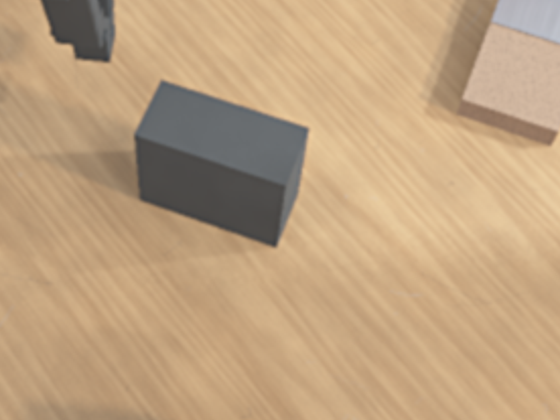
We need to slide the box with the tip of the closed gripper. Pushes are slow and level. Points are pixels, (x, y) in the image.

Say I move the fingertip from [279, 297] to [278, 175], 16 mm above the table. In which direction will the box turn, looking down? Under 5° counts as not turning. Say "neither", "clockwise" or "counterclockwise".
counterclockwise

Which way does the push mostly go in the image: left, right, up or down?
up
